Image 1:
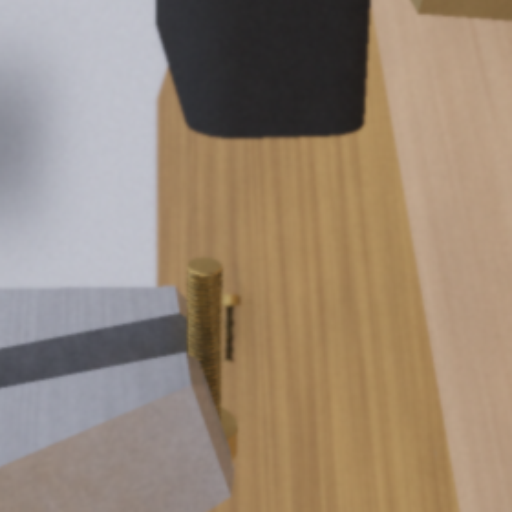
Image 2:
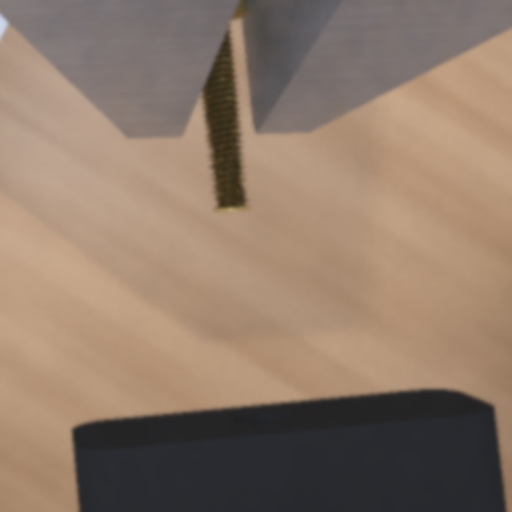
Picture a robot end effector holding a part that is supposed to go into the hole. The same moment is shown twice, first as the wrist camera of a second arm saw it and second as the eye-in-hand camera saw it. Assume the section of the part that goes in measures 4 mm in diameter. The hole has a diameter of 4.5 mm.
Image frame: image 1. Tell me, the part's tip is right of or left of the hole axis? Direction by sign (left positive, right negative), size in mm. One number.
4.1
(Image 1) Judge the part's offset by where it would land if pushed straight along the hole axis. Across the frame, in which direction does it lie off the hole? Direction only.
left
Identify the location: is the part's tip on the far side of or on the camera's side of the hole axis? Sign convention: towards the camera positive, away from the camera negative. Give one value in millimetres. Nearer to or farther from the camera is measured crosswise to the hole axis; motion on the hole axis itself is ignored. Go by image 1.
2.5
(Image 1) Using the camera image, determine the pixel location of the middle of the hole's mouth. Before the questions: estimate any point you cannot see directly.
(246, 68)
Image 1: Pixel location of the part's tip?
(204, 265)
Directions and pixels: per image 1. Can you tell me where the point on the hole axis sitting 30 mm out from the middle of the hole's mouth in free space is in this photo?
(241, 322)
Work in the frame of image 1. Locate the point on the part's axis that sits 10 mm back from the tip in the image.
(204, 346)
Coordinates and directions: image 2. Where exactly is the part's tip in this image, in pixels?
(232, 210)
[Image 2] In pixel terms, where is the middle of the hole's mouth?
(264, 418)
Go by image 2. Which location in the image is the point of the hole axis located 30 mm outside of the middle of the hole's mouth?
(234, 132)
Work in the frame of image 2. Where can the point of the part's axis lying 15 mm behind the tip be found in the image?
(216, 65)
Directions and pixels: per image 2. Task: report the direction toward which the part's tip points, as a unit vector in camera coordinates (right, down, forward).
[0.10, 0.99, -0.07]
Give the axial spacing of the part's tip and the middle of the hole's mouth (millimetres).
21.8 mm
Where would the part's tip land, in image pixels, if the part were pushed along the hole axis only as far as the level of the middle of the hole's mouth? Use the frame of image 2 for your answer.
(254, 427)
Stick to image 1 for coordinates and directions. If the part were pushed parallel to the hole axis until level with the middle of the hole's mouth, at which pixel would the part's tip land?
(206, 74)
